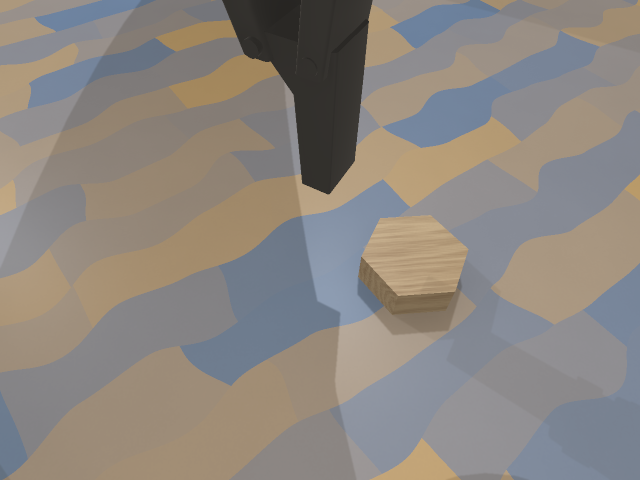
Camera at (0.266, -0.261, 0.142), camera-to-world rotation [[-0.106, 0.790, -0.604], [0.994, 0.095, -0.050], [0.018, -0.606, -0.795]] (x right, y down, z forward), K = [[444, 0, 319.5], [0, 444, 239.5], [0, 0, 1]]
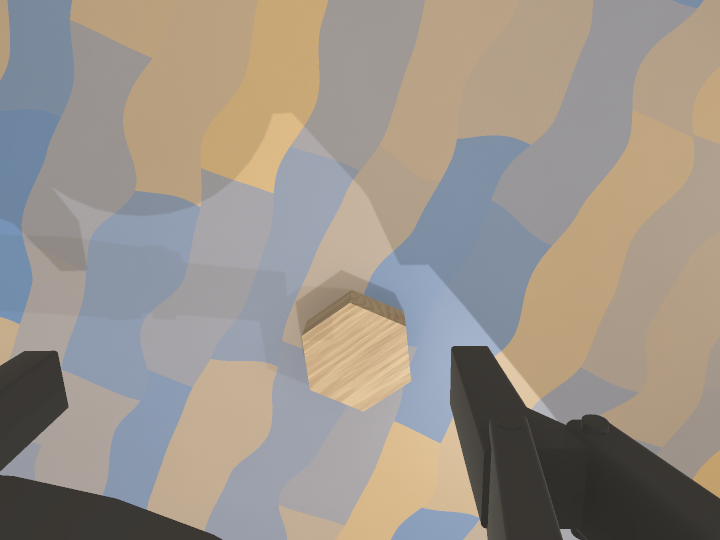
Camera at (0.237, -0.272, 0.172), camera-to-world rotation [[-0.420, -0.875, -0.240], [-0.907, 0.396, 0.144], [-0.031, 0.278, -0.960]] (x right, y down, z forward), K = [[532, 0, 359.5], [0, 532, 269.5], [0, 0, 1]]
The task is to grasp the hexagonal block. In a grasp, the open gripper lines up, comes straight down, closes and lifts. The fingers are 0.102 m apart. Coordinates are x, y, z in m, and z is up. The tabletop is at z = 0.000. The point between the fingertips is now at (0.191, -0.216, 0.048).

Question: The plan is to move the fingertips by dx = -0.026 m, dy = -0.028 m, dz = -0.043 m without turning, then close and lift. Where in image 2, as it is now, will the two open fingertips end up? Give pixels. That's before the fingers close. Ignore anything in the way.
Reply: (242, 354) and (541, 351)

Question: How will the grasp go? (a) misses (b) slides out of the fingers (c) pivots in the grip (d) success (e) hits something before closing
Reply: d

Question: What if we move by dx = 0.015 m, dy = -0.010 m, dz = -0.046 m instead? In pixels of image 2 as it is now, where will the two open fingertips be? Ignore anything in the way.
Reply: (139, 268) and (441, 262)

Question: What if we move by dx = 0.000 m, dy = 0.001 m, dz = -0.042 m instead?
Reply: (132, 321) and (432, 317)
